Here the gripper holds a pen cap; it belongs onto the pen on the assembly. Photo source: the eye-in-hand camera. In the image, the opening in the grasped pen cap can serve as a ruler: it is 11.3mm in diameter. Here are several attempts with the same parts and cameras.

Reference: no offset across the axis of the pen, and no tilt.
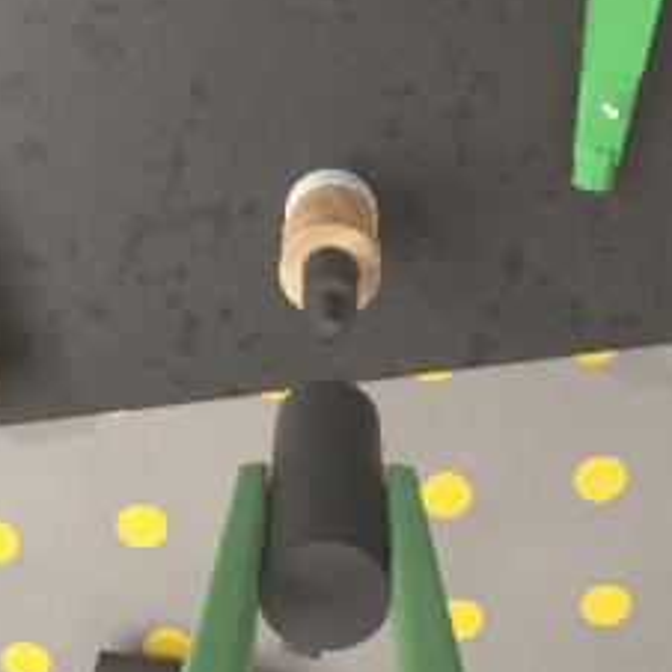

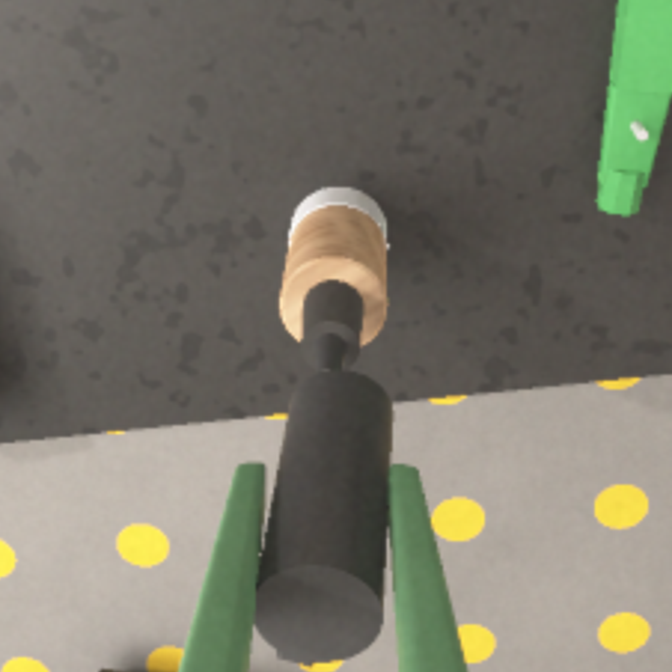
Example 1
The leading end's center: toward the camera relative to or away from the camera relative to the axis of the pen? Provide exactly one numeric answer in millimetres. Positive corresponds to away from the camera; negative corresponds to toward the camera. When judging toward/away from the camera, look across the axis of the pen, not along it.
-4.6
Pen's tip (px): (328, 378)

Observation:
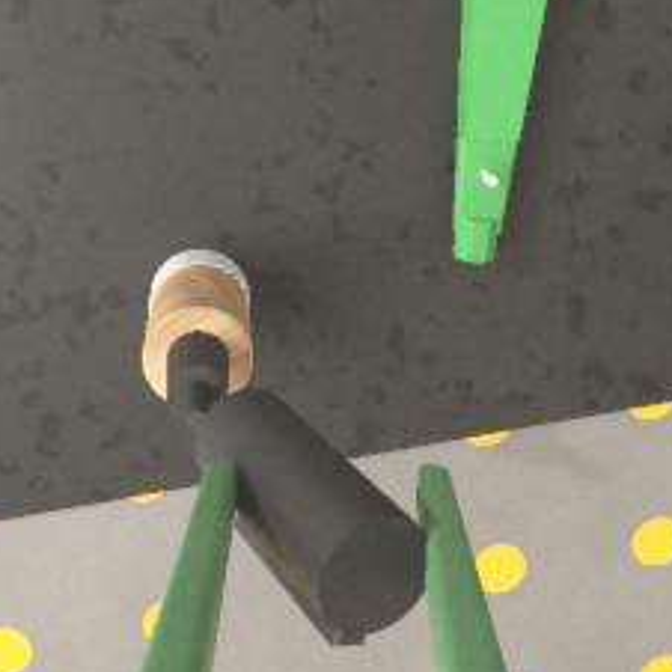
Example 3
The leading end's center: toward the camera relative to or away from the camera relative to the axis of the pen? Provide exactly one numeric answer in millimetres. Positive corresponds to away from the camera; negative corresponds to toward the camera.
-3.5
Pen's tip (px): (196, 420)

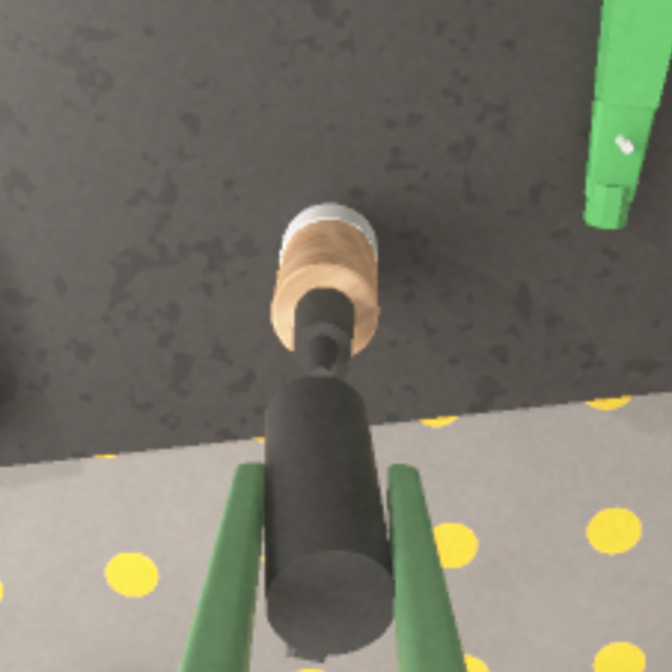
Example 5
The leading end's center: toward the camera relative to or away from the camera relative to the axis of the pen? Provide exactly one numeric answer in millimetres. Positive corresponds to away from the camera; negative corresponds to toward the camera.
-2.1
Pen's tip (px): (320, 376)

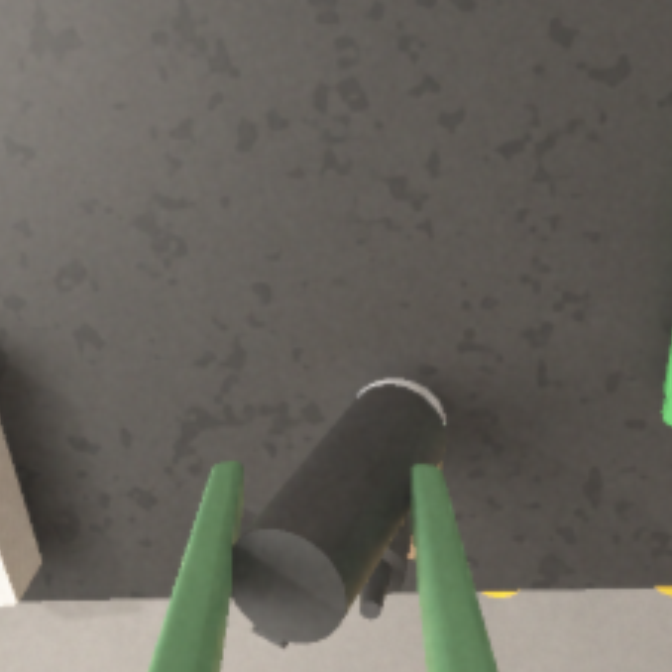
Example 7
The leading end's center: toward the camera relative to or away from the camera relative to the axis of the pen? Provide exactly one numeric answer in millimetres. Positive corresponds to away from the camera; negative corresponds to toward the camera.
-31.7
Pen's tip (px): (370, 610)

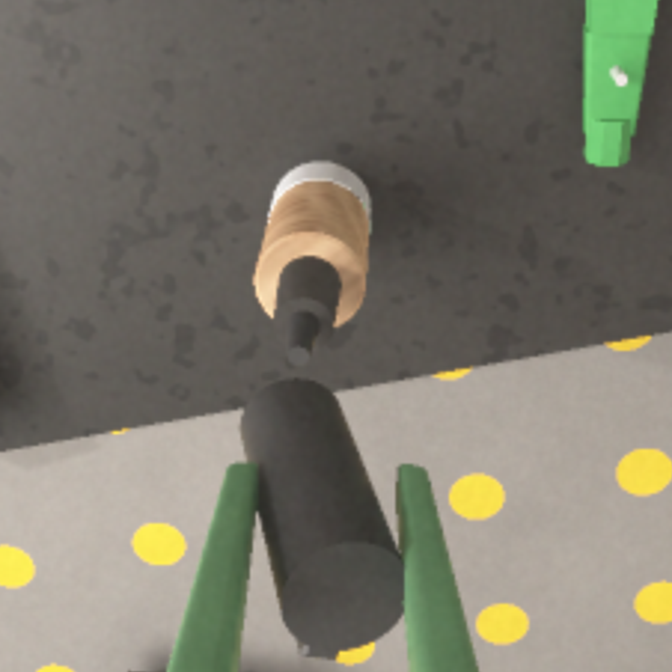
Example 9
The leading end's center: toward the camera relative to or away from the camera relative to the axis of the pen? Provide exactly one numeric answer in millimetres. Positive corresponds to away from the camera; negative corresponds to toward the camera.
3.1
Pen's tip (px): (298, 356)

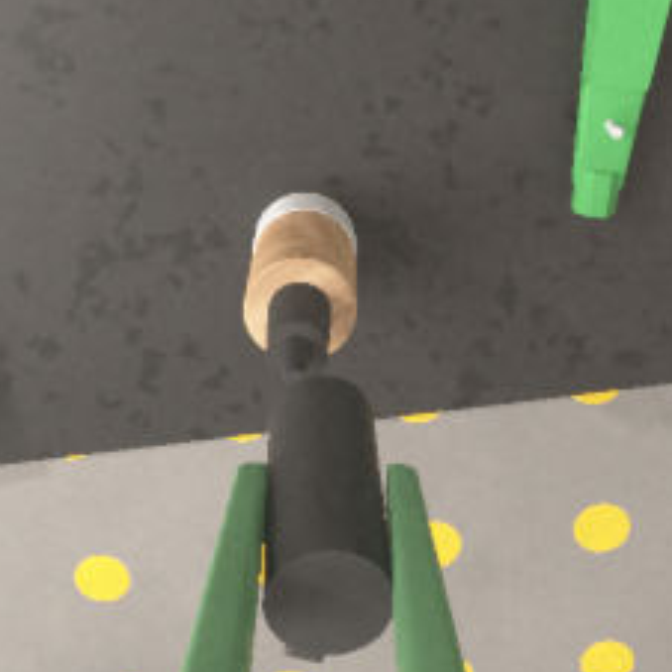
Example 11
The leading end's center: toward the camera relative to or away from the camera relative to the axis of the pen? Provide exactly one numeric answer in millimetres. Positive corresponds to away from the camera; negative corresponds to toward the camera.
1.5
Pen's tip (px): (294, 380)

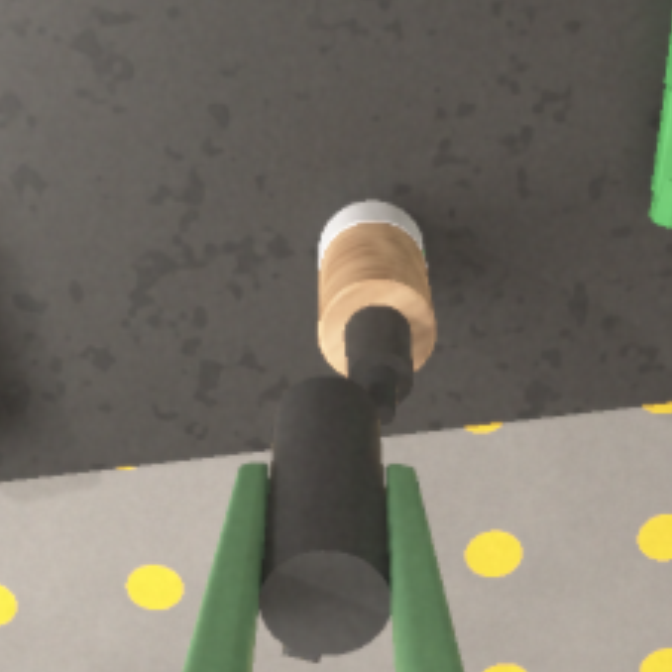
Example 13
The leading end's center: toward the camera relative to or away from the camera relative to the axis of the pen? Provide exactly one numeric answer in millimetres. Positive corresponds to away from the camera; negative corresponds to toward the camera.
0.3
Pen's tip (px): (383, 415)
